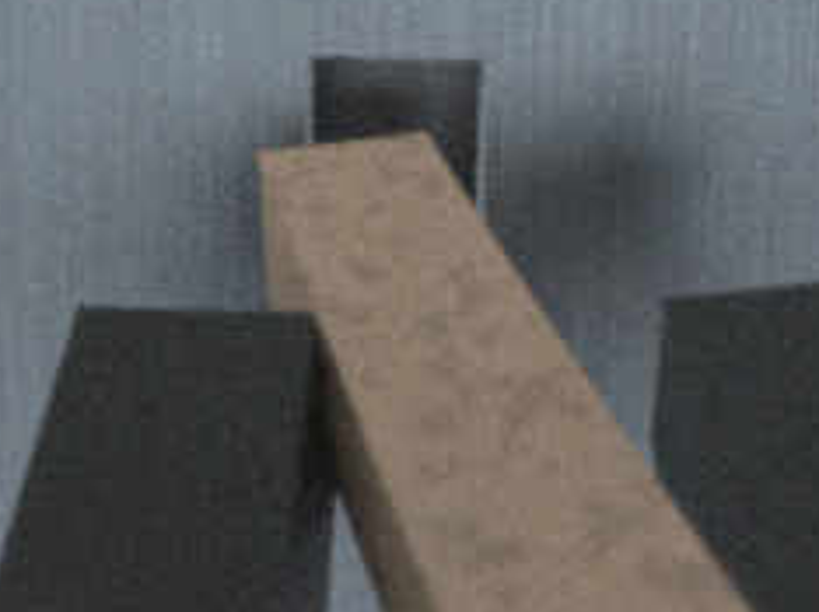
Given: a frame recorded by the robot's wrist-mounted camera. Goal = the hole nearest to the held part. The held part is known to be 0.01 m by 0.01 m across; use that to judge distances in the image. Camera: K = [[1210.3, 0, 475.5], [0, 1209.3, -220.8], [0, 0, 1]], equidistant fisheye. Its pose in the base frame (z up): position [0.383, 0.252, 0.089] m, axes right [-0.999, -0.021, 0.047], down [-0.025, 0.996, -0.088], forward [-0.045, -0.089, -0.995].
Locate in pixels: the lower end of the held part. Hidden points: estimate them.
(343, 209)
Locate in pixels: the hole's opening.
(395, 144)
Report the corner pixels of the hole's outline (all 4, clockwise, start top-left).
(312, 60), (481, 64), (477, 225), (311, 221)
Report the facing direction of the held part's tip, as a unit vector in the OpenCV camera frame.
[-0.32, -0.20, 0.92]
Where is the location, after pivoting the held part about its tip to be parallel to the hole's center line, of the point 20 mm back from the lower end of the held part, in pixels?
(317, 325)
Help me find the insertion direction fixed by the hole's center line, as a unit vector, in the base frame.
[0.00, 0.00, -1.00]
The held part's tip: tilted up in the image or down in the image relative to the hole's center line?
Up
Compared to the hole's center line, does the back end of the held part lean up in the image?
No
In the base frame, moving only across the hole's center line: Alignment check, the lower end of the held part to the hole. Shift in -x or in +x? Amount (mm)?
3 mm -x
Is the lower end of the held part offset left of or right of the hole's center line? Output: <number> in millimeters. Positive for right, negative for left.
-3
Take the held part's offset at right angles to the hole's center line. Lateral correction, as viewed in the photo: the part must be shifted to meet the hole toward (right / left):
Right
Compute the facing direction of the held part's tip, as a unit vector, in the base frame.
[0.29, -0.28, -0.92]
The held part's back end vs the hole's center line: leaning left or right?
Right
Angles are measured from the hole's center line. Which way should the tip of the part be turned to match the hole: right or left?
Right
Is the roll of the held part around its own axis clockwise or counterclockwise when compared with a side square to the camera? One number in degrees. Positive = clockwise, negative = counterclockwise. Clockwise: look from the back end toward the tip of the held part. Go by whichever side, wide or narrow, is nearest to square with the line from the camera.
18
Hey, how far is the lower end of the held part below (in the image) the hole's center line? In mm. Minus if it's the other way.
3
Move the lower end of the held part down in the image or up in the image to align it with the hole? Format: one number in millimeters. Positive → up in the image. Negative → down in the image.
3
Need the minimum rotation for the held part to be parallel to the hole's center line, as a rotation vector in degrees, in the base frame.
[16, 17, 0]
